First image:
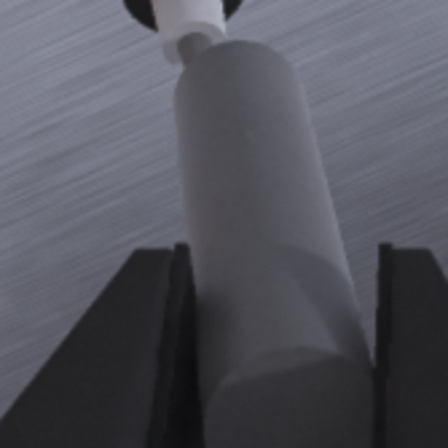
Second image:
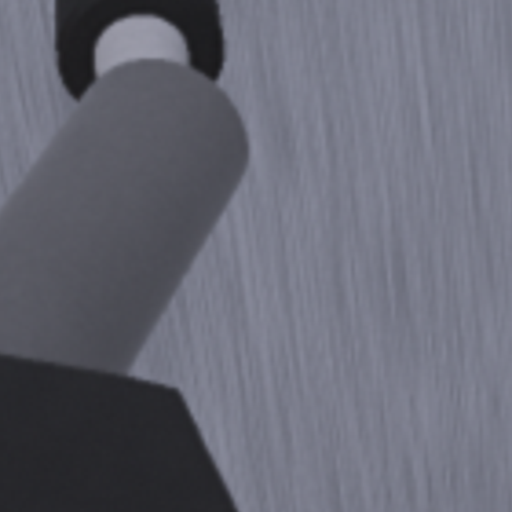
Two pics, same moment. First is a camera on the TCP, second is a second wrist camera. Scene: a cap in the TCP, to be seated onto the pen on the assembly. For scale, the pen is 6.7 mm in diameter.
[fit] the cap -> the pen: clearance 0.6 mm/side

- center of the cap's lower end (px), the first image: (238, 100)
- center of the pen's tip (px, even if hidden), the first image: (201, 84)
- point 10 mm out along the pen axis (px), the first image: (214, 159)
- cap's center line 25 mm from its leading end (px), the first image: (259, 218)
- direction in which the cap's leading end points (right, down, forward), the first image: [-0.16, -0.45, 0.88]
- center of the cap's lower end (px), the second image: (163, 138)
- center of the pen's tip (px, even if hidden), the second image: (150, 155)
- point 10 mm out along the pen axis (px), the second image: (159, 235)
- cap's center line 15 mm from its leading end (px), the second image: (92, 245)
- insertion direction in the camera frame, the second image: [-0.06, -0.58, 0.81]
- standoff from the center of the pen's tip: 2.9 mm
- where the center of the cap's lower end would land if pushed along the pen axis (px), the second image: (161, 116)
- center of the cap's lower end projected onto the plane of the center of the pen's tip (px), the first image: (234, 79)
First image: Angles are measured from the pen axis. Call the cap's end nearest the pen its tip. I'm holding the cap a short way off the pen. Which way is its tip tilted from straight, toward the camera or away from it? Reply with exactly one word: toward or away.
away
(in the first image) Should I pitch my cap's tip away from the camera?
No.
